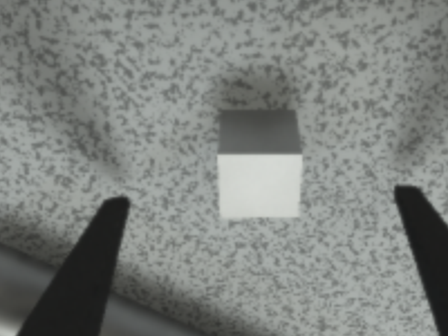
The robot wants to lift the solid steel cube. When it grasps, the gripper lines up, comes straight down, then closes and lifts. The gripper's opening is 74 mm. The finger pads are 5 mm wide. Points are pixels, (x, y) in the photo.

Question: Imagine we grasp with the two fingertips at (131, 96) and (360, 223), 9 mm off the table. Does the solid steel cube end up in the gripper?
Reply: Yes
